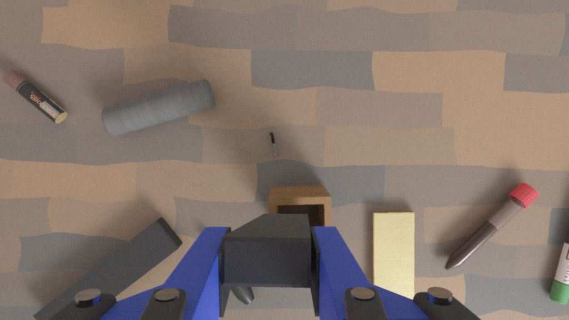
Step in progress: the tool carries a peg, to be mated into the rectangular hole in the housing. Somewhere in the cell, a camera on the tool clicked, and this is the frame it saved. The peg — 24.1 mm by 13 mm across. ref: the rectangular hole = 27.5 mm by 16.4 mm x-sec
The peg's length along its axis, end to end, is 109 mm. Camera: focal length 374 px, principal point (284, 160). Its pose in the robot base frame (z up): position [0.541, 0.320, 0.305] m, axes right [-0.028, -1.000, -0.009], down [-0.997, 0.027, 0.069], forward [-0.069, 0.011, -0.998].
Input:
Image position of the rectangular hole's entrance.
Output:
(300, 219)
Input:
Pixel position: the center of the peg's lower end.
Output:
(285, 225)
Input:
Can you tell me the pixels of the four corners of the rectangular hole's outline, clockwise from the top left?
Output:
(275, 205), (324, 204), (324, 232), (276, 233)
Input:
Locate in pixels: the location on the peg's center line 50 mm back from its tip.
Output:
(280, 236)
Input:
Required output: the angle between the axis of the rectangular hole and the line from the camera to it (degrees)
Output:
13°
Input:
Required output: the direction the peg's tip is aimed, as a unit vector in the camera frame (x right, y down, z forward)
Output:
[0.05, 0.08, 1.00]
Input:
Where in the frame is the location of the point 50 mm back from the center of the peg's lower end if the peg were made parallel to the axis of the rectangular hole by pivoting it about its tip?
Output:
(285, 254)
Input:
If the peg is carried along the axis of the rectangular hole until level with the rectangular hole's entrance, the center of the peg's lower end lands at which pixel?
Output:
(285, 223)
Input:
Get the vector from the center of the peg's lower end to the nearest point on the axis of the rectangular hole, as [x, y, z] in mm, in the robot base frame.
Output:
[2.3, -8.3, 0.0]
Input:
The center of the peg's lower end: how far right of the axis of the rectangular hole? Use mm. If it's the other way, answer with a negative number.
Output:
-8
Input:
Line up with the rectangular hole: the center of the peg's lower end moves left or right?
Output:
right
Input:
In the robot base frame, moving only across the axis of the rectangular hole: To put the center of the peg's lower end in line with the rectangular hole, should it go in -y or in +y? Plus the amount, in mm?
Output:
-y, 8 mm
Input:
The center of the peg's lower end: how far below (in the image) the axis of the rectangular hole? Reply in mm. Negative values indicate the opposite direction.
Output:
3
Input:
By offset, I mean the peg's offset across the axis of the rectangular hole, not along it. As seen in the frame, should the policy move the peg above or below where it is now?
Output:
Above
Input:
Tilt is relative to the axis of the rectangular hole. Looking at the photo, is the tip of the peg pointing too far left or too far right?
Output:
It's pointing too far right.
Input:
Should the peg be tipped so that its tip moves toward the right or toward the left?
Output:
Its tip should move toward the left.
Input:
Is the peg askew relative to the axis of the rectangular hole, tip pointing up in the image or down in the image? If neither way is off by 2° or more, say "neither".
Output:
down
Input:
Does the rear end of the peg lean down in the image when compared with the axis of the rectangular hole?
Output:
no
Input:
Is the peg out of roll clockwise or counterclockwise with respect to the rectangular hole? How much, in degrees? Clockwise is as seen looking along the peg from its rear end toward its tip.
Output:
clockwise, 2°
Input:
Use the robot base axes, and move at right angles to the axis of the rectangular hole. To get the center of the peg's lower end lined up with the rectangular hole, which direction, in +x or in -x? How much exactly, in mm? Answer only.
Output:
+x, 2 mm
